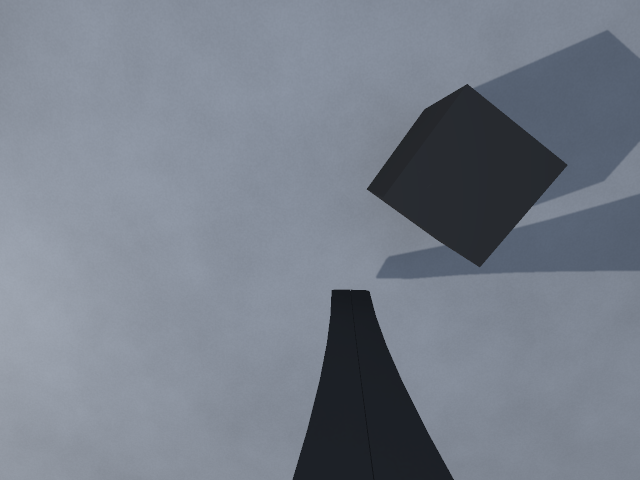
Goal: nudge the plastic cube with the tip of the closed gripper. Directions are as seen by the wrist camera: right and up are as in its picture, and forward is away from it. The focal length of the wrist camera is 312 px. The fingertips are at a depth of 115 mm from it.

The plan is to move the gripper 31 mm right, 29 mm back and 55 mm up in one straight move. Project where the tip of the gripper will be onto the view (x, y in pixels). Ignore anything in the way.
(471, 117)

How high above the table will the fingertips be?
27 mm

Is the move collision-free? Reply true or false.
false

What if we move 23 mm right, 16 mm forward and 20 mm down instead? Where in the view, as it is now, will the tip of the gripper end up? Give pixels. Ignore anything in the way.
(402, 336)

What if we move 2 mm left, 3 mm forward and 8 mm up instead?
(344, 274)
